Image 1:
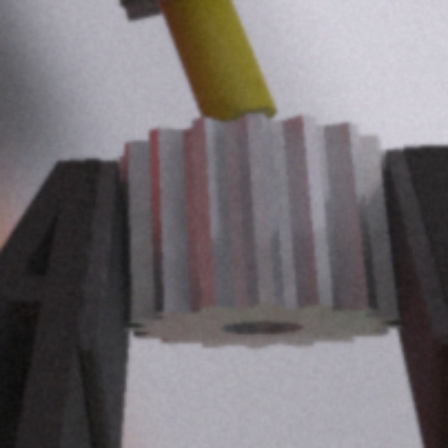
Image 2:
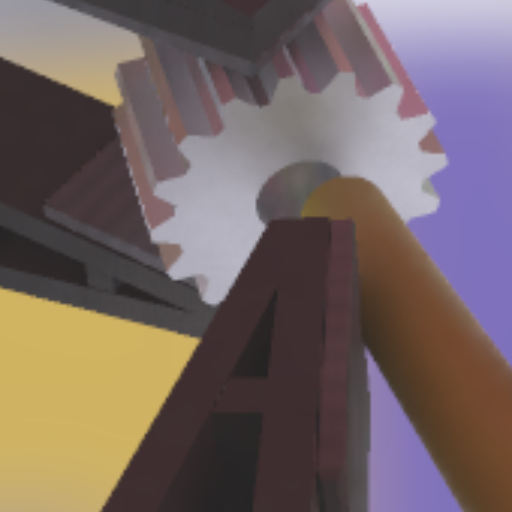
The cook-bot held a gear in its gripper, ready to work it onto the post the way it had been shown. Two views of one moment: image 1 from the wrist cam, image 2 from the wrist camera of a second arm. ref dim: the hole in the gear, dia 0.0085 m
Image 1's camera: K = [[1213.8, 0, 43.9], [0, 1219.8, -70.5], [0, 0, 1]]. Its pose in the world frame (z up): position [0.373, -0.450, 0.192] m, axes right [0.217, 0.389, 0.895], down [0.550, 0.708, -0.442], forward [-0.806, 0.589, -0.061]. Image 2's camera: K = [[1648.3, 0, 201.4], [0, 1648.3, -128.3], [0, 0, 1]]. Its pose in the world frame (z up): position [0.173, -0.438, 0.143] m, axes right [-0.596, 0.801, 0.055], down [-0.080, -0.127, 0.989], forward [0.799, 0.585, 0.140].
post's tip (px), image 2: (344, 219)
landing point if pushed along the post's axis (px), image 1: (235, 117)
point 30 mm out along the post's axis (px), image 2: (267, 101)
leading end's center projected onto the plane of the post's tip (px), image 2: (313, 217)
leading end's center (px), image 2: (300, 197)
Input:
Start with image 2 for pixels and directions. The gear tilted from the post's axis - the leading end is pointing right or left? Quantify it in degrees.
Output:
right, 3 degrees
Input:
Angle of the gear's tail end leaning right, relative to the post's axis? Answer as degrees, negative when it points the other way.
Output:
-3
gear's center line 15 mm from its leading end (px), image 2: (257, 98)
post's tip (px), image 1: (242, 123)
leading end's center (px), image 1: (249, 154)
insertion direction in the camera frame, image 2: [0.19, 0.21, -0.96]
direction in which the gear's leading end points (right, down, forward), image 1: [0.01, -0.89, 0.45]
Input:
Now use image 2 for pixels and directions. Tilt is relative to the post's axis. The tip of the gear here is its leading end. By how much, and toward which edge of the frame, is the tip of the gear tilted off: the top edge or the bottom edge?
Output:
17° toward the bottom edge
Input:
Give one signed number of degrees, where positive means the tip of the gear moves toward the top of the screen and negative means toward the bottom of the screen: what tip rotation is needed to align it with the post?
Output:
17
